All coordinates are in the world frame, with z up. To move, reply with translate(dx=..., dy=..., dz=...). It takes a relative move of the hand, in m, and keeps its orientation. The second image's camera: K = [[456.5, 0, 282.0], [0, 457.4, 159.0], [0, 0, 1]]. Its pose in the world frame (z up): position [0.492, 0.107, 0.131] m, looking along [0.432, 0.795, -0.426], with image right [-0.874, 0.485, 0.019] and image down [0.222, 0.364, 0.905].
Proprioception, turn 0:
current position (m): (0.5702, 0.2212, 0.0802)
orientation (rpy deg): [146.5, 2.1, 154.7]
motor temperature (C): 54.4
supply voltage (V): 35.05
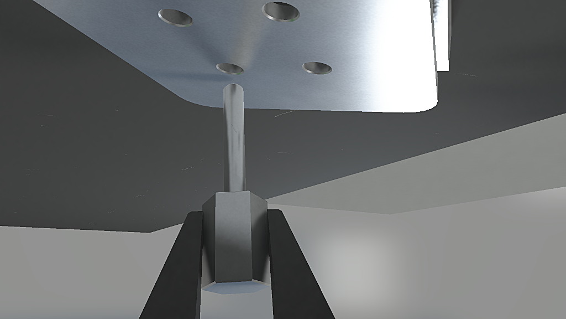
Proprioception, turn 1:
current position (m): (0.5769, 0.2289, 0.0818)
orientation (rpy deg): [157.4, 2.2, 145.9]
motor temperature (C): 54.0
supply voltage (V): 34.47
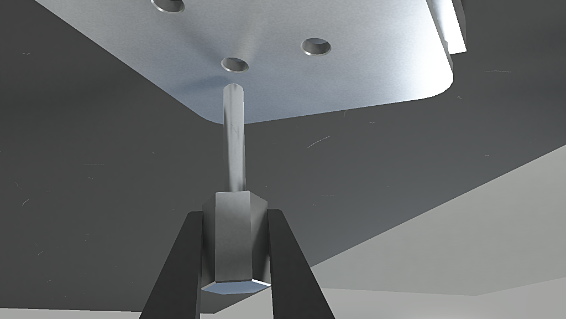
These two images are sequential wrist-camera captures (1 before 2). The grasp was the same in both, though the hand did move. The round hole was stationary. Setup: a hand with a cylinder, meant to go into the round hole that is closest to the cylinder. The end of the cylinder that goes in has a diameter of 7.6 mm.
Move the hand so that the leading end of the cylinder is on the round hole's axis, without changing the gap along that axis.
translate(dx=-0.0046, dy=-0.0069, dz=0.0007)
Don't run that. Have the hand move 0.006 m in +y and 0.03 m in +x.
translate(dx=0.0300, dy=0.0060, dz=0.0000)
